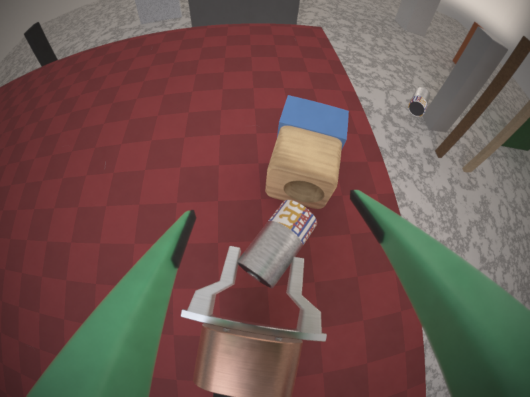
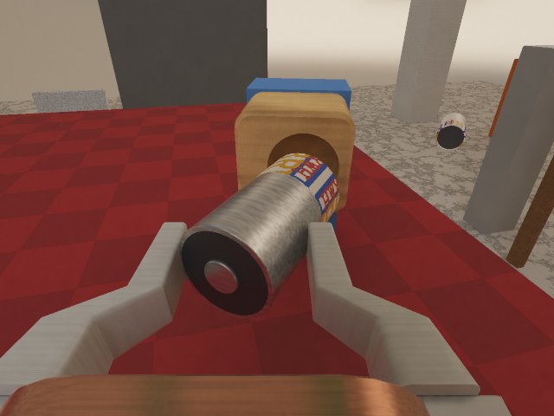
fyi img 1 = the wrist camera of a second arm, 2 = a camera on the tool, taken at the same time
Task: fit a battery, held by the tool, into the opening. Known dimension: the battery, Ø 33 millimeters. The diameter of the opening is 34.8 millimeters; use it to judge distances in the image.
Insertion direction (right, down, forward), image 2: [0.09, -0.51, 0.86]
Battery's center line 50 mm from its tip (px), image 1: (263, 263)
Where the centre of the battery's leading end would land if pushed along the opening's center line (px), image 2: (303, 171)
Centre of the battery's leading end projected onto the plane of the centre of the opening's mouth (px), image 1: (304, 193)
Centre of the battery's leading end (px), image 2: (302, 189)
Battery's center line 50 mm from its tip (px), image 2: (242, 254)
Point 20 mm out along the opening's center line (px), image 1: (299, 213)

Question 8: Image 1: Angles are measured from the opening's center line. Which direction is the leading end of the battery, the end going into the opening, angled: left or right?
right

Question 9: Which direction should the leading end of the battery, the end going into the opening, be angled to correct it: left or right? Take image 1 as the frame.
left

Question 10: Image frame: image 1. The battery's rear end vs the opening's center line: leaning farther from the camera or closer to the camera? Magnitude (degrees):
Closer, 2°

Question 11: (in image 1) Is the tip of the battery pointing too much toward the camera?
No
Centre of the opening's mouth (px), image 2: (302, 168)
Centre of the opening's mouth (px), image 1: (303, 192)
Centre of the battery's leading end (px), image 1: (299, 213)

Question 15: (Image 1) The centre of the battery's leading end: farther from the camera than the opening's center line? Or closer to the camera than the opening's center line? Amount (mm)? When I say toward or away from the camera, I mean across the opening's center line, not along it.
Farther, 1.4 mm

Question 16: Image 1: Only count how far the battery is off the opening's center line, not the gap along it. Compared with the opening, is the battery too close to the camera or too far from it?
Too far
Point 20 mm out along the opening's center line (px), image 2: (301, 187)

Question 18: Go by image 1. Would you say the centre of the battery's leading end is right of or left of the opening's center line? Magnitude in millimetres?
Right, 0.3 mm

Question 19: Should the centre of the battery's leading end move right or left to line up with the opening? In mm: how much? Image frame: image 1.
Left, 0.3 mm
